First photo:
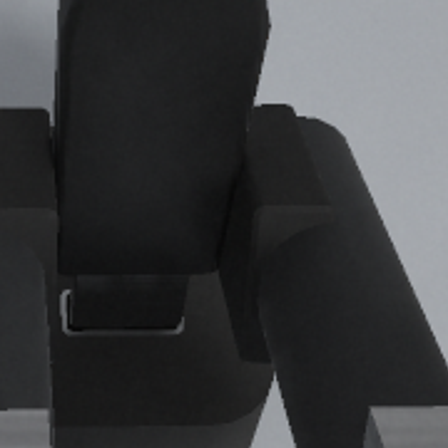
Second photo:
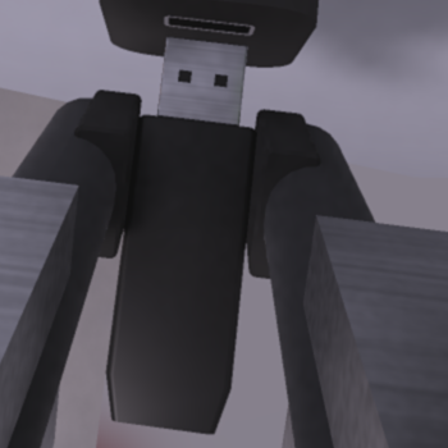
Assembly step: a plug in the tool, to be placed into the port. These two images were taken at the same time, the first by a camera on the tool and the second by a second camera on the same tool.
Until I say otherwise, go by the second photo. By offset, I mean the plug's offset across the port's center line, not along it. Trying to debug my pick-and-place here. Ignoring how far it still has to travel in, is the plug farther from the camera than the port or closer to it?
Closer
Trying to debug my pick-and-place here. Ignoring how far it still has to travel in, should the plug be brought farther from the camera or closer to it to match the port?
Farther
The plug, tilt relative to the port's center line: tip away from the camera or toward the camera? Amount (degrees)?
toward, 2 degrees
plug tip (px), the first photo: x=124, y=309
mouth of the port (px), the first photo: x=121, y=311
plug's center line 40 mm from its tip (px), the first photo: x=155, y=65
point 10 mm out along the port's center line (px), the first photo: x=127, y=265
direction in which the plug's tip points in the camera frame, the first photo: [0.02, 0.60, 0.80]
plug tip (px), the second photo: x=206, y=43
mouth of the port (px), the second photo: x=209, y=25
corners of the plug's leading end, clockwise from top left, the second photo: x=166, y=35, x=248, y=45, x=245, y=50, x=167, y=41
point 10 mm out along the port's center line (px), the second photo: x=201, y=89
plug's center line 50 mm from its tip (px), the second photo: x=166, y=395
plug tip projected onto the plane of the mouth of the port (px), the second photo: x=209, y=22
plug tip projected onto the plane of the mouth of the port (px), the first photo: x=123, y=323
